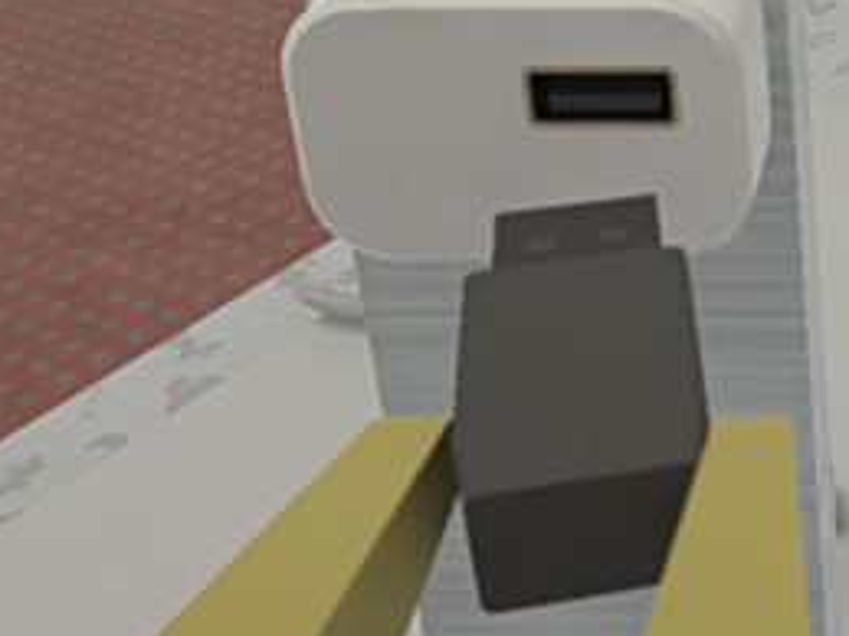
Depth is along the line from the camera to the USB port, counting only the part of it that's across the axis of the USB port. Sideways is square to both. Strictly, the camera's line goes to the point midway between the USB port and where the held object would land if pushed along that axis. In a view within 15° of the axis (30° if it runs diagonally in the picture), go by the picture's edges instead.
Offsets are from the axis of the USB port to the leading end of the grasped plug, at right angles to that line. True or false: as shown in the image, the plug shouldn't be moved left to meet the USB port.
False

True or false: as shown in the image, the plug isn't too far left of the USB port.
True

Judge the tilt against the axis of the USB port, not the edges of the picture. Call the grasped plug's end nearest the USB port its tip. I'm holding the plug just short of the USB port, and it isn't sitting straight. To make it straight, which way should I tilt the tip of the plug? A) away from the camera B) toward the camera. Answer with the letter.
B

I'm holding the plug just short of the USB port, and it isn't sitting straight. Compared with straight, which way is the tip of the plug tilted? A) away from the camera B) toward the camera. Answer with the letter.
A

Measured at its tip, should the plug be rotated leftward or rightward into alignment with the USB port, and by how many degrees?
Rightward, 13°
